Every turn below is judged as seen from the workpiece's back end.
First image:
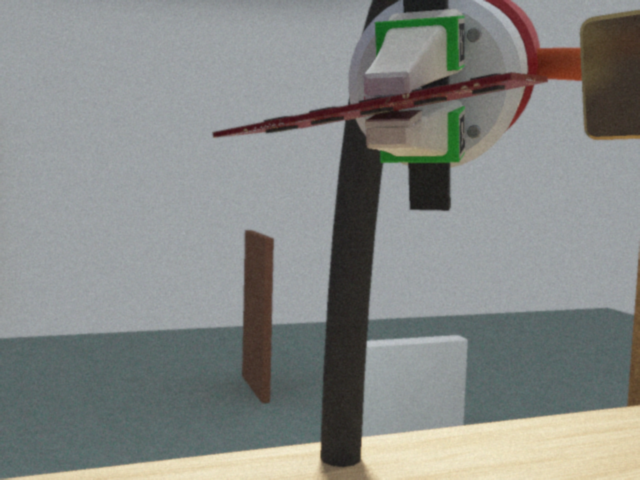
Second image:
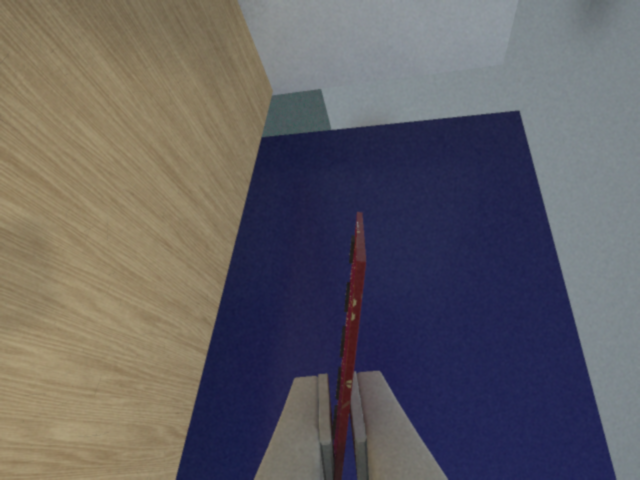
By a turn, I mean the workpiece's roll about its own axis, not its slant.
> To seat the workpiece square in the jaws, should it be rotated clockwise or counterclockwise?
counterclockwise

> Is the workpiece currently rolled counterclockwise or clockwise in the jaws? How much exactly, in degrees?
9° clockwise
